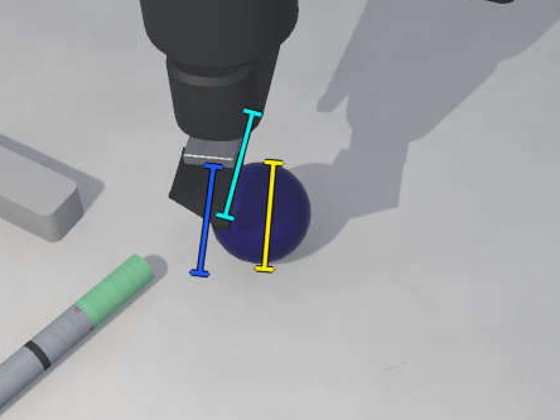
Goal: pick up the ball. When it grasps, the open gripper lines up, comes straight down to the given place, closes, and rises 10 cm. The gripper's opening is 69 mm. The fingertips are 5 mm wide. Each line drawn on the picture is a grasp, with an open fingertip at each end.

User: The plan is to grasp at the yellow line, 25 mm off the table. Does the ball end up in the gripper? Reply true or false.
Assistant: true
